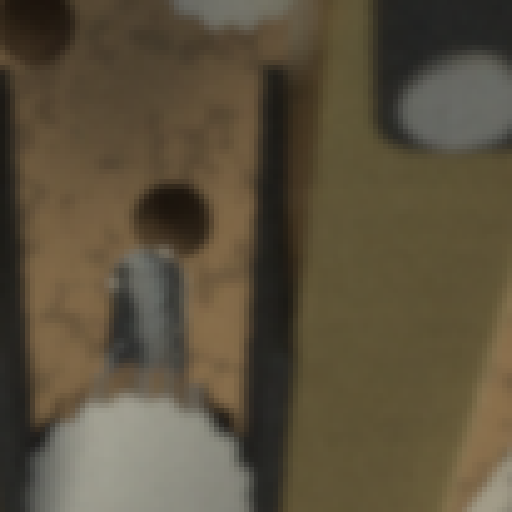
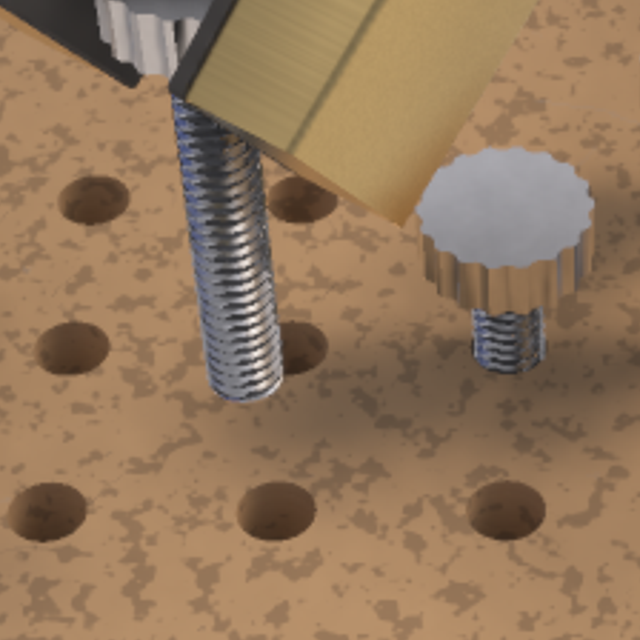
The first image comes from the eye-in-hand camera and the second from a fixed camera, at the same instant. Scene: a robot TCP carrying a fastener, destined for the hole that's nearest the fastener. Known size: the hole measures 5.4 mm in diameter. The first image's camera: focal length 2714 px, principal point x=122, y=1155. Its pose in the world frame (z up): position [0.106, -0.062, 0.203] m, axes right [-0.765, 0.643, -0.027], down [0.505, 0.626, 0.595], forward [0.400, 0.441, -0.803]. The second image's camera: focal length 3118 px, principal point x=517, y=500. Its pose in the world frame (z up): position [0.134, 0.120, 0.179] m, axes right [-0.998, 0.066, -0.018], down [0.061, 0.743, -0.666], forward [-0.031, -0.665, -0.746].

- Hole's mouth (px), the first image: x=172, y=221
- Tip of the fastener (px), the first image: x=150, y=284
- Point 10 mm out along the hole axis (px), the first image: x=170, y=272
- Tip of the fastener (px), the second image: x=246, y=378
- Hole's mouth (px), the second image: x=276, y=511
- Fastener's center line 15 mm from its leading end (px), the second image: x=225, y=206
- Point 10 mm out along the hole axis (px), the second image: x=264, y=408
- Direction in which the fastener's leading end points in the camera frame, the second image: [0.02, 0.67, 0.75]
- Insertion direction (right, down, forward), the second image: [0.02, 0.67, 0.75]
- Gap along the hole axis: 12.1 mm
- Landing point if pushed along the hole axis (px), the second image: x=261, y=504
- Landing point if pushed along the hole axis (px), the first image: x=153, y=223
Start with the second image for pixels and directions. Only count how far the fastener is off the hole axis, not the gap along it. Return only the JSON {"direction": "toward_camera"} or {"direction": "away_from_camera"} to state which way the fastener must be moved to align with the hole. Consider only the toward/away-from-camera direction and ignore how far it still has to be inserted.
{"direction": "toward_camera"}
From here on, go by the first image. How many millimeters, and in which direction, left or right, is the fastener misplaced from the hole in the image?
1.2 mm, left
